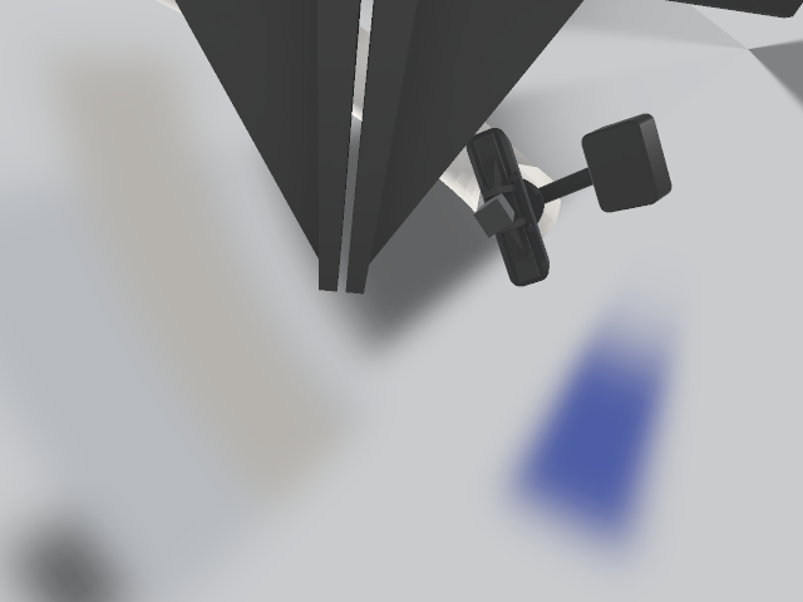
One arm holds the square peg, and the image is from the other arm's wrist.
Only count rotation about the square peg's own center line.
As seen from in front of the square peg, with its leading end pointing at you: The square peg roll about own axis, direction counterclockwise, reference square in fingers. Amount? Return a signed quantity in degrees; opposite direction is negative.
+15

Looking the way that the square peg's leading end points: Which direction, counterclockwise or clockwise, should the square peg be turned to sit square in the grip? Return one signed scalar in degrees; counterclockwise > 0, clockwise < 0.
+15

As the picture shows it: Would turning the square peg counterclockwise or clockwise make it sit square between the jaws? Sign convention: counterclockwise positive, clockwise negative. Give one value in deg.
-15
